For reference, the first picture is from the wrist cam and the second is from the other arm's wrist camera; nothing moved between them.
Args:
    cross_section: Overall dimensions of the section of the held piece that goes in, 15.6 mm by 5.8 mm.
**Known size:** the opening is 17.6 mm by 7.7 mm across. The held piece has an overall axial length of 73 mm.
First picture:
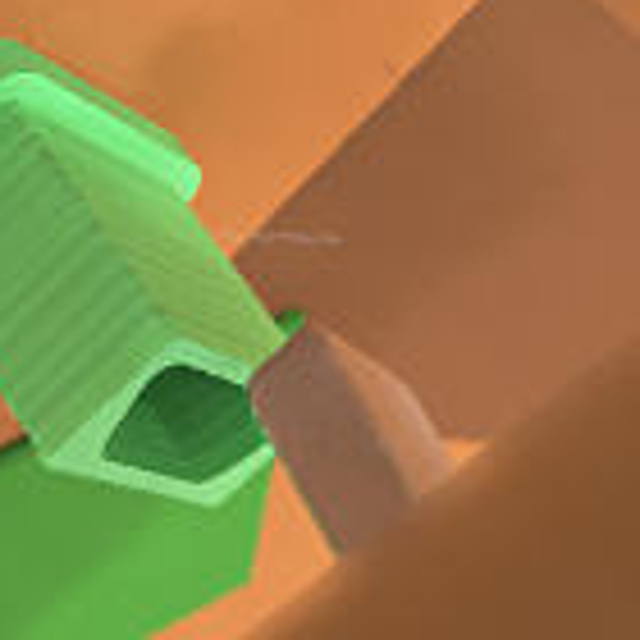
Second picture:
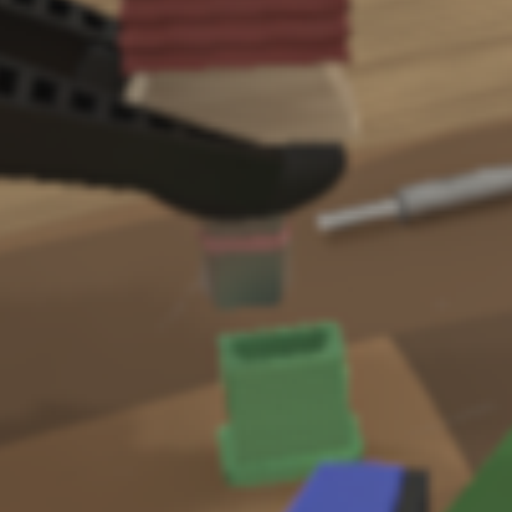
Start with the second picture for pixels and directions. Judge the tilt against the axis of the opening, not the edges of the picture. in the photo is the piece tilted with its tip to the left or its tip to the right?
left
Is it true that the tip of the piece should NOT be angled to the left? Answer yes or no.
yes
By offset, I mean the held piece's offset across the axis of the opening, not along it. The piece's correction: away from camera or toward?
Toward the camera.
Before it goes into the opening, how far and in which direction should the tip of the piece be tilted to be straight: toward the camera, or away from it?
6° toward the camera
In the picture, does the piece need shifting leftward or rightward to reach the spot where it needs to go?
It needs shifting rightward.
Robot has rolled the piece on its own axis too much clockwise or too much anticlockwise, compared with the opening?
clockwise
